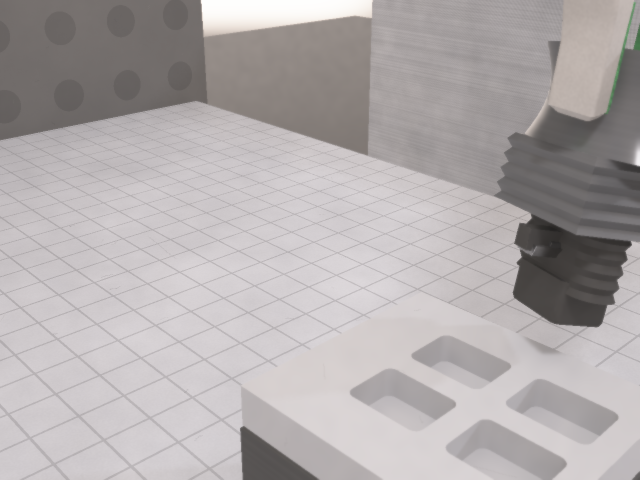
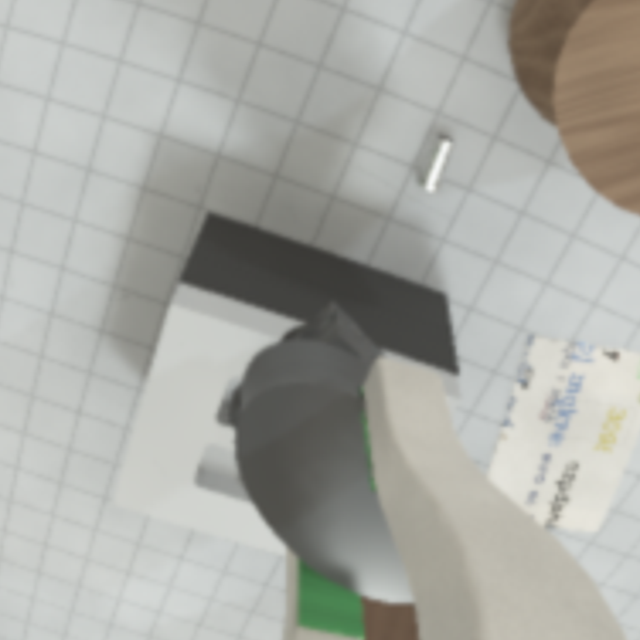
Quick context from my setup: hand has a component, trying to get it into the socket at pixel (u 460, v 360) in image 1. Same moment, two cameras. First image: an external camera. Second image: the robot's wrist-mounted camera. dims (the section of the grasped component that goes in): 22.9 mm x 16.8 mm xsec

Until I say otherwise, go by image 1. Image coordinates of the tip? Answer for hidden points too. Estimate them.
(555, 311)

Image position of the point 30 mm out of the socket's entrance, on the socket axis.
(469, 263)

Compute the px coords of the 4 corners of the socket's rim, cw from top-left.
(407, 356), (445, 333), (515, 365), (477, 391)

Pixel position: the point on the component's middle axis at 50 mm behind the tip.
(601, 137)

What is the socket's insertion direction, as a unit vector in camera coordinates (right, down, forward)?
[0.00, 0.91, 0.41]

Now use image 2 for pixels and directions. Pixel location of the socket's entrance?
(262, 411)

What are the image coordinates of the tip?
(335, 372)

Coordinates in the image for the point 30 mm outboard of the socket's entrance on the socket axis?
(250, 478)

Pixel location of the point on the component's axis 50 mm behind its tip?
(348, 450)

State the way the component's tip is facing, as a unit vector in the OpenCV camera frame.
[-0.01, -0.38, 0.93]

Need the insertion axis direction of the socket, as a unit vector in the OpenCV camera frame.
[0.07, -0.58, 0.81]

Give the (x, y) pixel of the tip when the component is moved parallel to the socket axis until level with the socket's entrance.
(336, 351)

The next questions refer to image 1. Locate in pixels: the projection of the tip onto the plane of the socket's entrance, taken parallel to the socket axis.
(550, 343)

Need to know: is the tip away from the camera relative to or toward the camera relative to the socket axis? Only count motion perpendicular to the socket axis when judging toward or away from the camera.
away

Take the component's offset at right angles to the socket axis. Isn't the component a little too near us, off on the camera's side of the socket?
No

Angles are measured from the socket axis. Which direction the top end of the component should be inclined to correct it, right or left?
It should be inclined to the left.

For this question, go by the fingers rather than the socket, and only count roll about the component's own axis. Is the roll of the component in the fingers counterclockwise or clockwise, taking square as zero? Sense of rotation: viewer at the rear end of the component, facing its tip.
clockwise

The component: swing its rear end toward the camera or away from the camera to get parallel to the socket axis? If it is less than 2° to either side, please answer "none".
toward

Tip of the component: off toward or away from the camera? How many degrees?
Toward, 12°

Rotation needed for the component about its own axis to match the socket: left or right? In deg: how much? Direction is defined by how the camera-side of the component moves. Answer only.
right, 28°

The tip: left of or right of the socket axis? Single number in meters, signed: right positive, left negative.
0.0240

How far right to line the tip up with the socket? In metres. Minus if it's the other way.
-0.0240
